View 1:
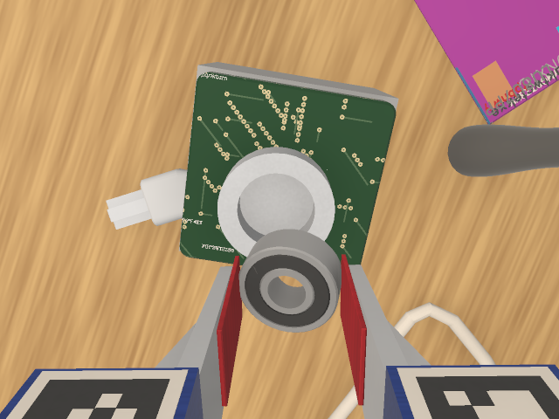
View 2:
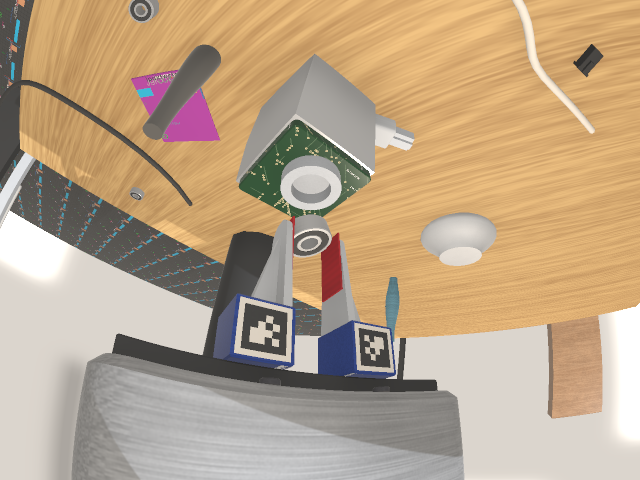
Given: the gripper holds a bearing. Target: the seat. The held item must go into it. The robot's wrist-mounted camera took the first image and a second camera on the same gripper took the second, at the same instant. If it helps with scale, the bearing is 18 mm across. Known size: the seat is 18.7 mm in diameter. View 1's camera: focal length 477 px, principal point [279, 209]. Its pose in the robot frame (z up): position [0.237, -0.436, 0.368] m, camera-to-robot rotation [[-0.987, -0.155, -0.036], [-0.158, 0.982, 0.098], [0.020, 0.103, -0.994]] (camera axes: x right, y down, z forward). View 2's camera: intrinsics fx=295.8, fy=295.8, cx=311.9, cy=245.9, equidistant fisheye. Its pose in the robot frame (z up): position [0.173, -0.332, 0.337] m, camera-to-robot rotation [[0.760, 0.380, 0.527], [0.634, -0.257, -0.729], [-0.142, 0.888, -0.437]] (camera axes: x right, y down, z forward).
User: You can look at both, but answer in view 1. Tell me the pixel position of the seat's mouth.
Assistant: [276, 211]

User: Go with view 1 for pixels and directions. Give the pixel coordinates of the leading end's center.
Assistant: [294, 271]

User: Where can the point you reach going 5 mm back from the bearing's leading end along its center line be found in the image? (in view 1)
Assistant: [288, 287]

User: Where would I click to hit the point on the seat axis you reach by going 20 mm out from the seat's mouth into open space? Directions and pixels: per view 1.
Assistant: [273, 243]

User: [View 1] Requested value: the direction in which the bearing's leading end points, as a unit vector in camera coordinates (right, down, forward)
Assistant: [0.23, -0.43, 0.87]

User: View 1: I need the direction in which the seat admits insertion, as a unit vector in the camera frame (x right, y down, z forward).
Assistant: [0.02, -0.32, 0.95]

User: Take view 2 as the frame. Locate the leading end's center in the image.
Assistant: [305, 230]

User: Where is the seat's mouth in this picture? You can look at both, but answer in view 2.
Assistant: [310, 189]

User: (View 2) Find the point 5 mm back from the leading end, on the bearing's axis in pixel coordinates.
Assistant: [308, 240]

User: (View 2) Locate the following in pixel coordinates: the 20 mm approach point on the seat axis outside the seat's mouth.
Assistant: [310, 222]

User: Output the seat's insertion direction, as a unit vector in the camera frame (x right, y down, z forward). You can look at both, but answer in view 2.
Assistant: [0.00, -0.81, 0.59]

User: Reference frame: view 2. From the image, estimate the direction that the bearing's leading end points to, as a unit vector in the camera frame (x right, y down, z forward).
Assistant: [-0.25, -0.78, 0.57]

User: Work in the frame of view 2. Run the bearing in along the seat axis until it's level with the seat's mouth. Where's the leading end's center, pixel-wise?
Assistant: [306, 182]

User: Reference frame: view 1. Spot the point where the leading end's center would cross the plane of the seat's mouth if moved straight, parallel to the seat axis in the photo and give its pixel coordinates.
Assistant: [292, 221]

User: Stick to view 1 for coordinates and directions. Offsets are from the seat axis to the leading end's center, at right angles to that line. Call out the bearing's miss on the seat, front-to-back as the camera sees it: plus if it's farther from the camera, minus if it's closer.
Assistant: +2.5 mm

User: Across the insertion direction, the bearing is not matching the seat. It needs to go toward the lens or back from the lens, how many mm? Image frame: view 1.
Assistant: Toward the lens, 2.5 mm.

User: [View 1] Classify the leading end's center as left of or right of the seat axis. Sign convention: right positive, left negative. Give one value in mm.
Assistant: 4.0

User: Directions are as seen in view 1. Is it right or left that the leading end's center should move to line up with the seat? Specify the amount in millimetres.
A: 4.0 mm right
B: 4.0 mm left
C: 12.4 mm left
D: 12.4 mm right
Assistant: B

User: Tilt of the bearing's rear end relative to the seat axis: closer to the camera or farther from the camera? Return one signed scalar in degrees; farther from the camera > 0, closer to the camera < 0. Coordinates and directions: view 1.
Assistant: 7.9

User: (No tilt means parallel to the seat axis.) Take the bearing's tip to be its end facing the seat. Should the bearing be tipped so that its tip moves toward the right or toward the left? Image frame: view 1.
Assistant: Its tip should move toward the left.

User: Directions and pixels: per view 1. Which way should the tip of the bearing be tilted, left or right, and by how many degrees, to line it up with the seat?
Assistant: Left, 12.4 degrees

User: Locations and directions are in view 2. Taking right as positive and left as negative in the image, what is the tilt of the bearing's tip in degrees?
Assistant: -14.7°

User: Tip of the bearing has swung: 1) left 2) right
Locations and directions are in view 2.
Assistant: 1
